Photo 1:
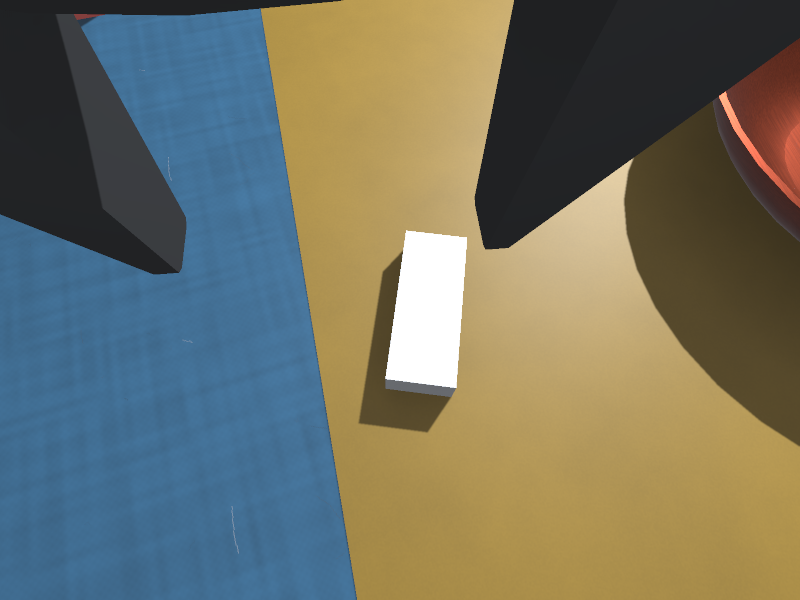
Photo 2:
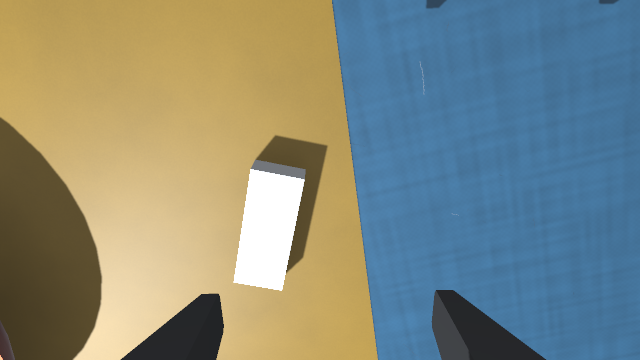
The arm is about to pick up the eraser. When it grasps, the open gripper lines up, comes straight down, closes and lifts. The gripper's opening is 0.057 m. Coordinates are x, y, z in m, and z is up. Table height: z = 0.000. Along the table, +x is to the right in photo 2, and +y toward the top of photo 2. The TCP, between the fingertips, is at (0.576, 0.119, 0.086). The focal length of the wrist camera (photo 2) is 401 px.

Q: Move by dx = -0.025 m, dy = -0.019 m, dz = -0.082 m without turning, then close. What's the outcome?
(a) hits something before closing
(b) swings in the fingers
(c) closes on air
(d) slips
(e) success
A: e

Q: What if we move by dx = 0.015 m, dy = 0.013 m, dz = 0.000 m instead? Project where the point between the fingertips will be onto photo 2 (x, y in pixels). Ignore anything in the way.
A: (387, 266)

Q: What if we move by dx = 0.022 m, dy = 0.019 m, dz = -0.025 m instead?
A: (397, 207)

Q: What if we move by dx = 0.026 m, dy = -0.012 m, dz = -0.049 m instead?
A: (391, 251)
